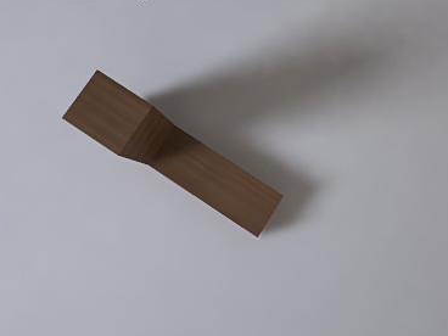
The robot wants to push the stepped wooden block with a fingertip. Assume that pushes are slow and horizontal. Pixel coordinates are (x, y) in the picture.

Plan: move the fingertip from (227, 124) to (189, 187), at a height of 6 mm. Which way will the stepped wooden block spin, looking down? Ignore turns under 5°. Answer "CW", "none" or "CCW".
CW
